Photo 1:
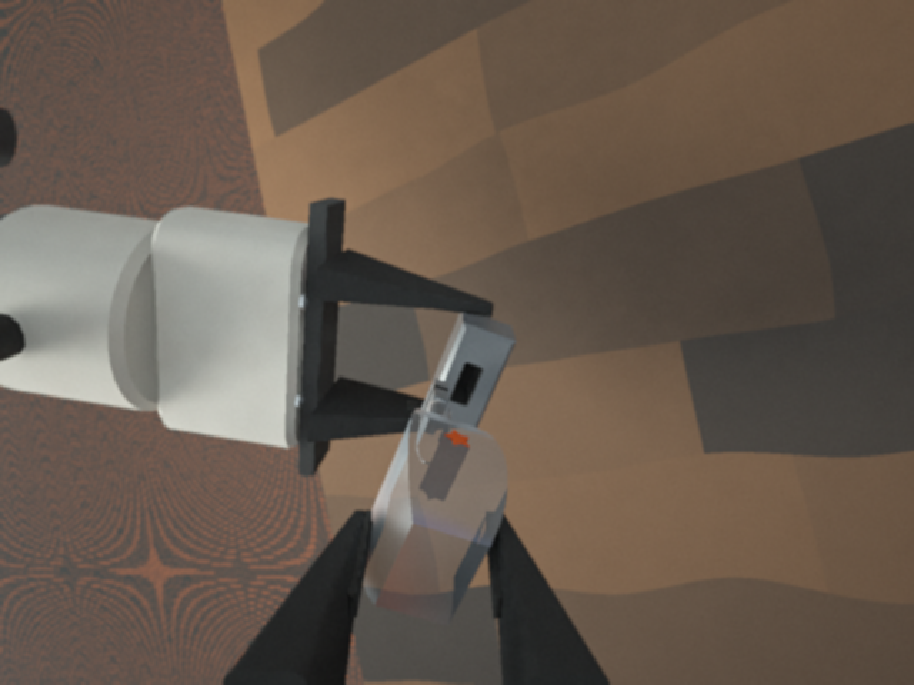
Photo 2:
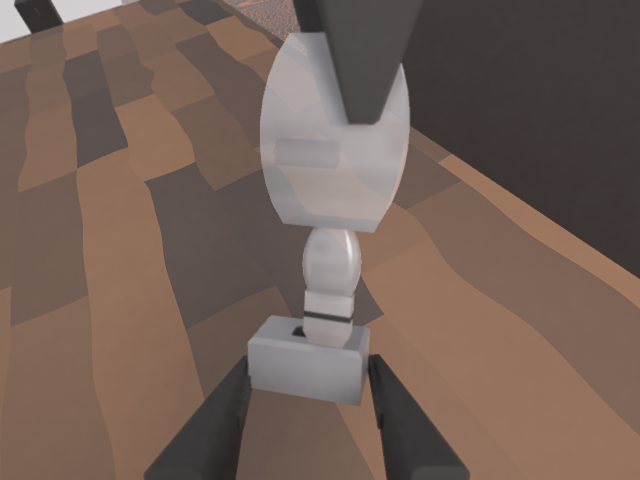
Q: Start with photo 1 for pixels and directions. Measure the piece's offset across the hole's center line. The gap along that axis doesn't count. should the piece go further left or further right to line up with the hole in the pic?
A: further right
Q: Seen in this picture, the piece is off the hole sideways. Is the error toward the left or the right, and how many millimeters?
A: Toward the left, 10.0 mm
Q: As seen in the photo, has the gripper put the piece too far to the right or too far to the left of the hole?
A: It has put it too far to the left.
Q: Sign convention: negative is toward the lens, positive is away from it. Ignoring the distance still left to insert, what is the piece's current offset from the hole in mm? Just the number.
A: 1.3
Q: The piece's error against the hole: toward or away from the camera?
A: Away
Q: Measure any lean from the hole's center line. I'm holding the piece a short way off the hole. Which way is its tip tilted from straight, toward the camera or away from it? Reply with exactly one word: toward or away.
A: toward
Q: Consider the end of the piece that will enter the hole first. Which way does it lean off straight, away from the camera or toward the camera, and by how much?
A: Toward the camera, 2.2°
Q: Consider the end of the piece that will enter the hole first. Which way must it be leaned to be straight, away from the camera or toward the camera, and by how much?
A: Away from the camera, 2.2°
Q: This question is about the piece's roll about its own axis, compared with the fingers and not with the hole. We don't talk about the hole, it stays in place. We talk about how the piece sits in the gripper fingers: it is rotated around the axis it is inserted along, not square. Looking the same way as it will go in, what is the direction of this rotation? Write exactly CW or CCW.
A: CW
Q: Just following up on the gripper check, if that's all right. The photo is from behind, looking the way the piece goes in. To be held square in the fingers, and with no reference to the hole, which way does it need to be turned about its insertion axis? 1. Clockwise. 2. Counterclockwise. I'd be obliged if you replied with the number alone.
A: 2
